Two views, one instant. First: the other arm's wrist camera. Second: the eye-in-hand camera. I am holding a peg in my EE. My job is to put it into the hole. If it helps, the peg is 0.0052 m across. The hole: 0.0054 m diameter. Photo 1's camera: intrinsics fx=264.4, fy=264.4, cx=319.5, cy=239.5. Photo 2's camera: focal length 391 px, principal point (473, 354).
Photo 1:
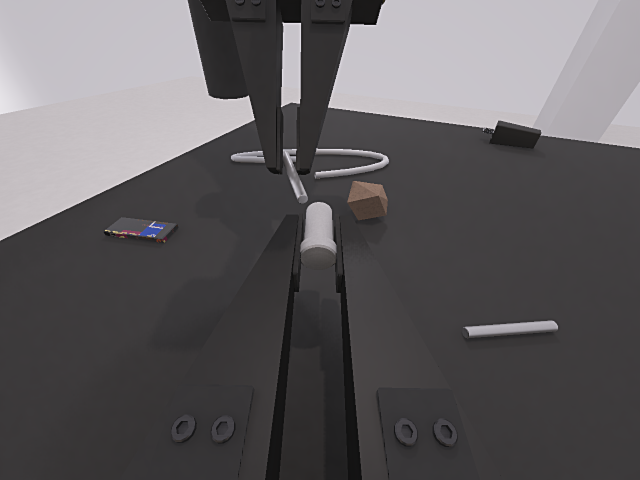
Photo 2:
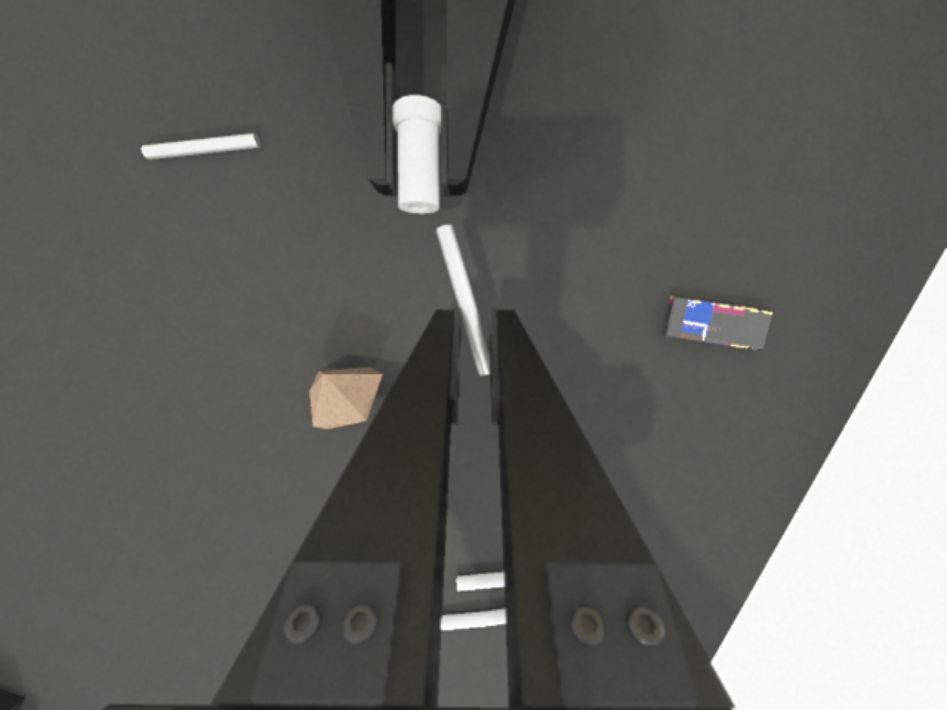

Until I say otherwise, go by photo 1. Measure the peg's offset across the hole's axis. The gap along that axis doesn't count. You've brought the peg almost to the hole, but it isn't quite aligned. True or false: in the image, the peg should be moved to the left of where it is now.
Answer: False
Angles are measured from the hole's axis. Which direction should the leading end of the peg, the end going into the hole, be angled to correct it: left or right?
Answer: left
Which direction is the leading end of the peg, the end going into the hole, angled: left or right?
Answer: right
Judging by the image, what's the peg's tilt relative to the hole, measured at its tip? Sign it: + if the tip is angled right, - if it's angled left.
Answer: 17°
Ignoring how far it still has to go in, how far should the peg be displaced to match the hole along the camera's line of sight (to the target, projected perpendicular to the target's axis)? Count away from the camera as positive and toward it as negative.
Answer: +2.1 mm
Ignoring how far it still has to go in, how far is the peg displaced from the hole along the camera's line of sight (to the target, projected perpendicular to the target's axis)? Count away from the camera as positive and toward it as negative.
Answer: -2.1 mm
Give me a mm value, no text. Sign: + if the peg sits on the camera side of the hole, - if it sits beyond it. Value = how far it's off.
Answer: 2.1
